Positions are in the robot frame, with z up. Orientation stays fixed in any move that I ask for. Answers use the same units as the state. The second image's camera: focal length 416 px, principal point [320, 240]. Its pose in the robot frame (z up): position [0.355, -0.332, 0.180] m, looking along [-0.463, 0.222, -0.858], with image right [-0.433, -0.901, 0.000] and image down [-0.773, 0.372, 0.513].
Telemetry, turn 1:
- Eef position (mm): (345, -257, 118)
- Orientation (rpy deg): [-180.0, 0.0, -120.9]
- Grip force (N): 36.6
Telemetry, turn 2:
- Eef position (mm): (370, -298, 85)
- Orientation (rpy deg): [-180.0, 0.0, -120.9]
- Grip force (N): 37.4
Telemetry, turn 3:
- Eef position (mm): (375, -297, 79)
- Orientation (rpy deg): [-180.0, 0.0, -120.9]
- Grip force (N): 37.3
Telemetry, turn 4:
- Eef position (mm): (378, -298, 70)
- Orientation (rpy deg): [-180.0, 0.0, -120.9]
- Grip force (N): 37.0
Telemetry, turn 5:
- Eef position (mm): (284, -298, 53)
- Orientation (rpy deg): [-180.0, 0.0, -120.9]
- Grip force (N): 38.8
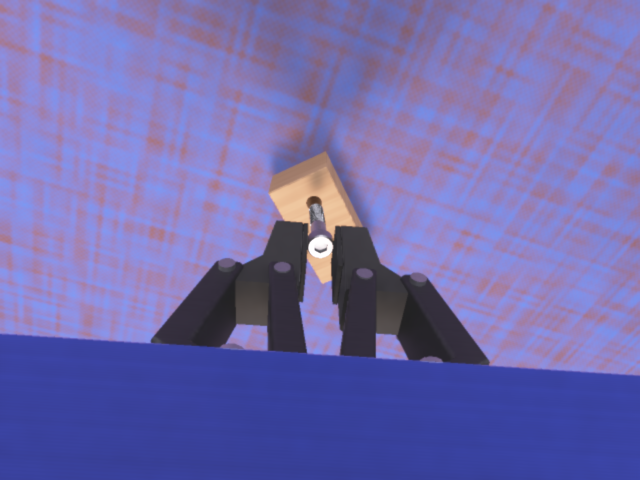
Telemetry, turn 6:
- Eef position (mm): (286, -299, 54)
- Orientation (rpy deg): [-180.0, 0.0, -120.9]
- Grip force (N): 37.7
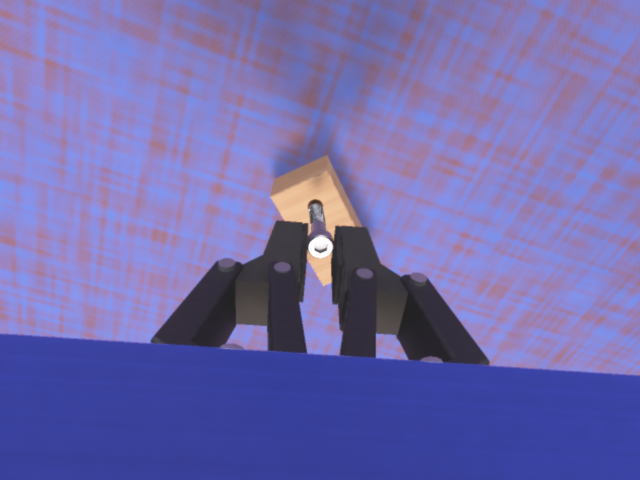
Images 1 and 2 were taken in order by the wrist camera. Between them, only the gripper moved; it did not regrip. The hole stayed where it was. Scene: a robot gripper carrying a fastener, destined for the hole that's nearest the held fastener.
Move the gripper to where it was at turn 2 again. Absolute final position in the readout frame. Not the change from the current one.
(370, -298, 85)

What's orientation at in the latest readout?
[-180.0, 0.0, -120.9]
